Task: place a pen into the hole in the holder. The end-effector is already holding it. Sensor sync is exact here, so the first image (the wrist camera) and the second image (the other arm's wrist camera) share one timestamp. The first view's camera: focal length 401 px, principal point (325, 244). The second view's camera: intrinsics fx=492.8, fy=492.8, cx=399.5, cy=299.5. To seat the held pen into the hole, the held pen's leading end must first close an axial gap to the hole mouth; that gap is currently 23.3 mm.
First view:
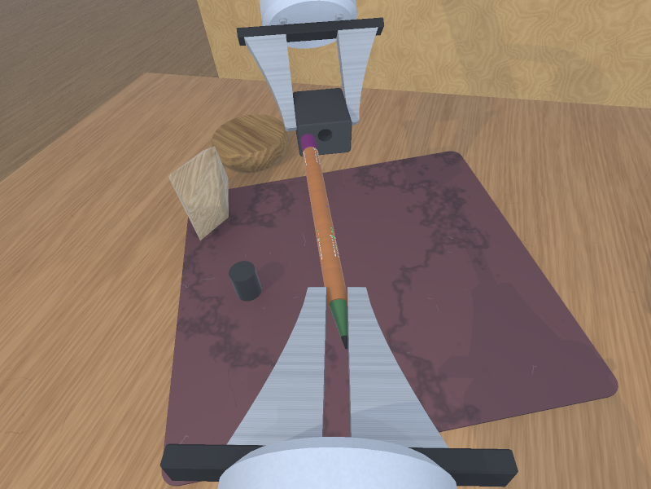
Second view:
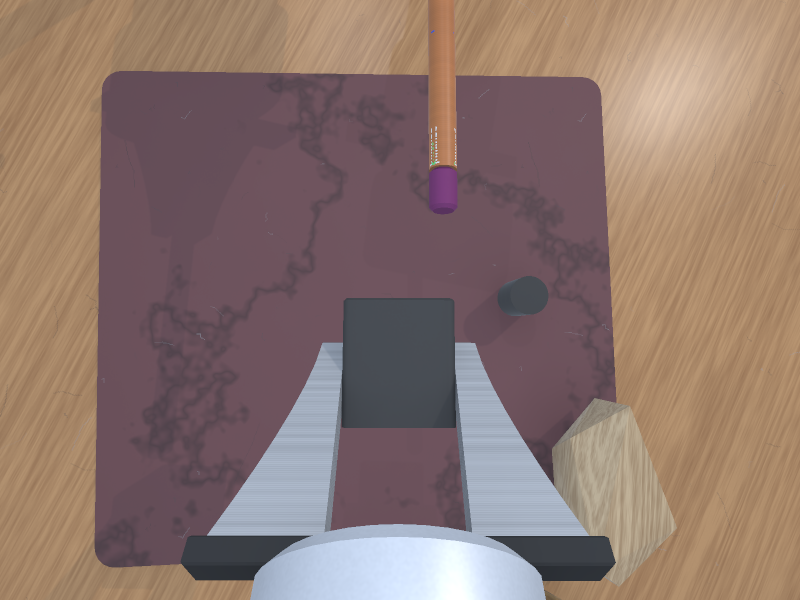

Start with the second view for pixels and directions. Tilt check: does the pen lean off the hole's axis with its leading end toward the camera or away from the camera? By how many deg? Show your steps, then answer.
Leading end at (443, 210)
50 mm back along its center line: (441, 46)
If it were straight, that would be at (441, 46)
The difference has a component of 0.0 px toward the camera
At about 2.22 px/mm, that's 0.0 / 2.22 = 0.0 mm
Its rear end leans asin(0.0 / 50) = 0° that way
Final answer: 0°
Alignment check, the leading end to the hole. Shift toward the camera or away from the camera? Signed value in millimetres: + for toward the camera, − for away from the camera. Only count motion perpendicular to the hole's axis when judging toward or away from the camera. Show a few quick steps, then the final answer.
The second view: leading end at (443, 210), hole at (399, 301)
The first view: leading end at (307, 139), hole at (325, 135)
Let g be the gap along the axis, d the offset away from the second view's camera, and s the offset to the right in the second view
s ≈ 12.9 mm
In the second view it looks 25.3 mm out along the axis: 0.99 g - 0.14 d + 0.01 s = 25.3
In the first view it looks -0.2 mm out along the axis: 0.6 g + 0.78 d - 0.18 s = -0.2
Solving: g = 23.3 mm, d = -15.2 mm
Final answer: -15.2
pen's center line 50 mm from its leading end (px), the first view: (320, 206)
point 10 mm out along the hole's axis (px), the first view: (327, 145)
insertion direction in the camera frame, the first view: [-0.14, -0.77, 0.62]
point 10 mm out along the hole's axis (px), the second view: (399, 269)
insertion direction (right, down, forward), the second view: [0.00, 0.99, -0.14]
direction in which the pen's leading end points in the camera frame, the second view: [0.00, 0.99, -0.14]
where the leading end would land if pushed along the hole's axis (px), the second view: (444, 293)
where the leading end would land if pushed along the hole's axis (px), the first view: (303, 113)
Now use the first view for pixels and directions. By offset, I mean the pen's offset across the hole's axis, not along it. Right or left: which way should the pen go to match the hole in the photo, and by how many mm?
Right, 9.8 mm
